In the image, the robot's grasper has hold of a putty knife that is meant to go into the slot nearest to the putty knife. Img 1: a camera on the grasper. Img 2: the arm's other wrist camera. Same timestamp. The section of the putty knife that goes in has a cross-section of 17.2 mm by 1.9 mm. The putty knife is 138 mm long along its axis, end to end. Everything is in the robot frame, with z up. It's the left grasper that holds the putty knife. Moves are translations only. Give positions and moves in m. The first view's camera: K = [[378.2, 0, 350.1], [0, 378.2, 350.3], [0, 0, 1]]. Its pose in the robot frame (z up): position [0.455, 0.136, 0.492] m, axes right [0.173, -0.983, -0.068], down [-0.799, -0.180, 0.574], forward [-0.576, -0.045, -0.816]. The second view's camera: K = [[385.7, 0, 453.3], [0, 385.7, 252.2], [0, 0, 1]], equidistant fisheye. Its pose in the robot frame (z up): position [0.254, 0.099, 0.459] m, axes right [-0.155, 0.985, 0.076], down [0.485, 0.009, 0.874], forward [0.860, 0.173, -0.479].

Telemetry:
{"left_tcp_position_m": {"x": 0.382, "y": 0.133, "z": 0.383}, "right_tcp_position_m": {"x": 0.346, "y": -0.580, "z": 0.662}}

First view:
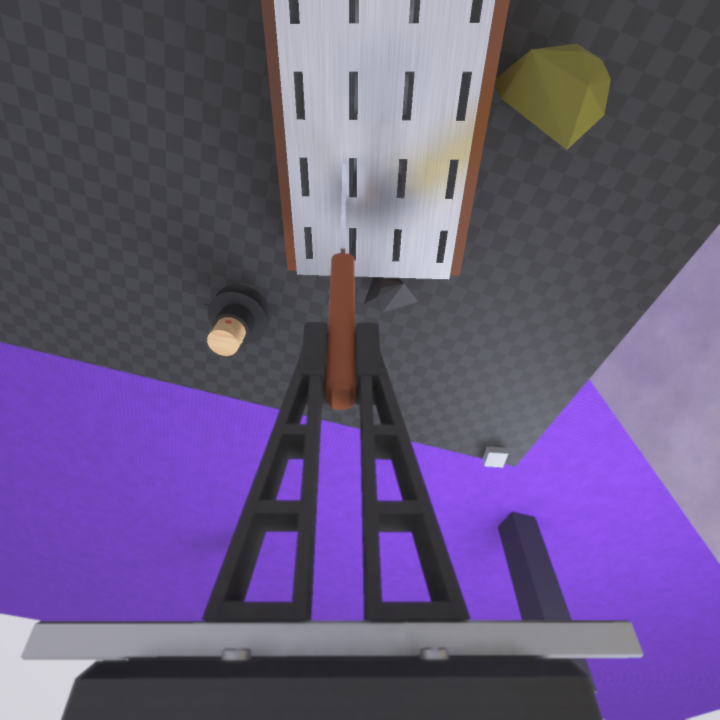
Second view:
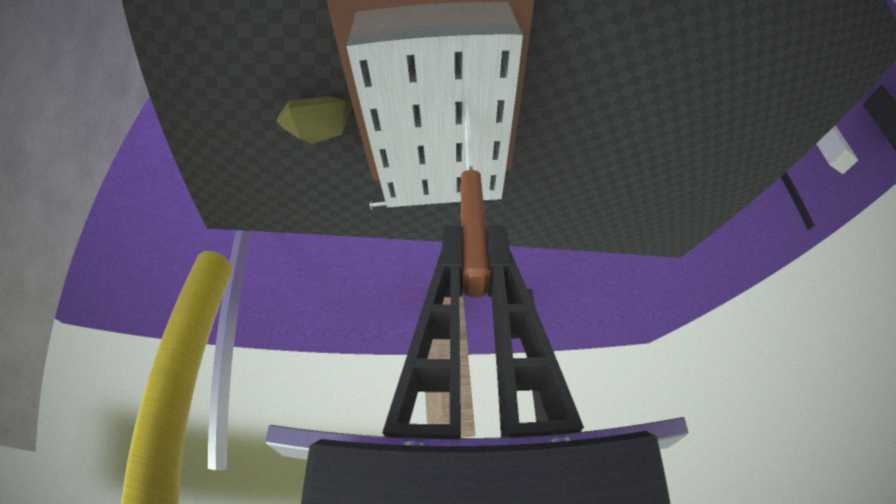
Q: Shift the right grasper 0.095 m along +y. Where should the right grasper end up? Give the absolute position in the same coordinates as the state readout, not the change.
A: {"x": 0.346, "y": -0.485, "z": 0.662}
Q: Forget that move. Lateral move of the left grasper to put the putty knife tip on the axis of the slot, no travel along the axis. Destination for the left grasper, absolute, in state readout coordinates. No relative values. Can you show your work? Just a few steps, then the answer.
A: Now at {"x": 0.382, "y": 0.133, "z": 0.383}
Move by {"x": 0.001, "y": -0.004, "z": 0.000}
x: 0.382 + 0.001 = 0.383
y: 0.133 - 0.004 = 0.129
z: 0.383 + 0.000 = 0.383
Answer: {"x": 0.383, "y": 0.129, "z": 0.383}
